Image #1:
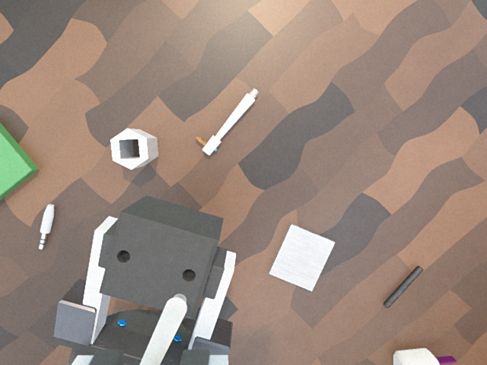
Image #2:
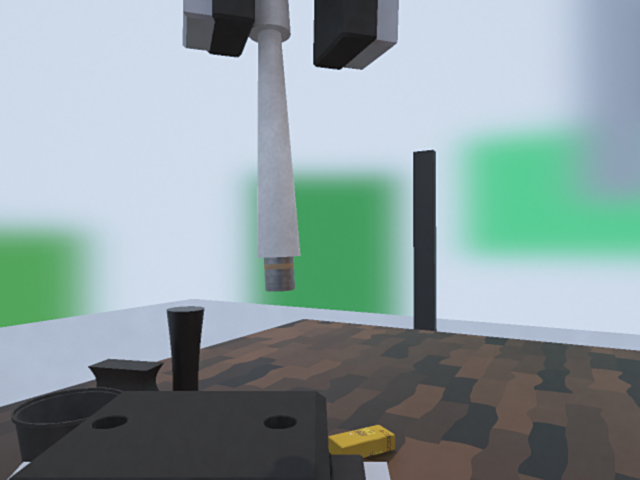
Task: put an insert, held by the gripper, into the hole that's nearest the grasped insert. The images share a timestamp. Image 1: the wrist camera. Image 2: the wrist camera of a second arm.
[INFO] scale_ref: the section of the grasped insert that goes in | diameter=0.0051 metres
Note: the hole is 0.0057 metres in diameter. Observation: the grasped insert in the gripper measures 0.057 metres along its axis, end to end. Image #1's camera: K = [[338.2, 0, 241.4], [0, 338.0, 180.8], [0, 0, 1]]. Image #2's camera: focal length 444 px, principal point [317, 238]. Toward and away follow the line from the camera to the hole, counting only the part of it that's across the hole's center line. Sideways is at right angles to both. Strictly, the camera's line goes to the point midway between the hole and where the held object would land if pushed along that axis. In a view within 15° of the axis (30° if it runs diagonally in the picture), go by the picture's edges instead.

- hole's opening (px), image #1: [188, 275]
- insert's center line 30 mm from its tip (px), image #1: [156, 349]
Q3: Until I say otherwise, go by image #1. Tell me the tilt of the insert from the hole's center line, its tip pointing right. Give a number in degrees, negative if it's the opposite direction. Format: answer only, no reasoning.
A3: 3
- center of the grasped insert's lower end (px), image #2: [280, 290]
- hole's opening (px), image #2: [280, 421]
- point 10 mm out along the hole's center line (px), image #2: [280, 363]
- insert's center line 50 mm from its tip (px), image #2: [268, 2]
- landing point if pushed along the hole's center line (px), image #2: [280, 421]
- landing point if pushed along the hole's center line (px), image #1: [188, 275]
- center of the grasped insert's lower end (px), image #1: [179, 300]
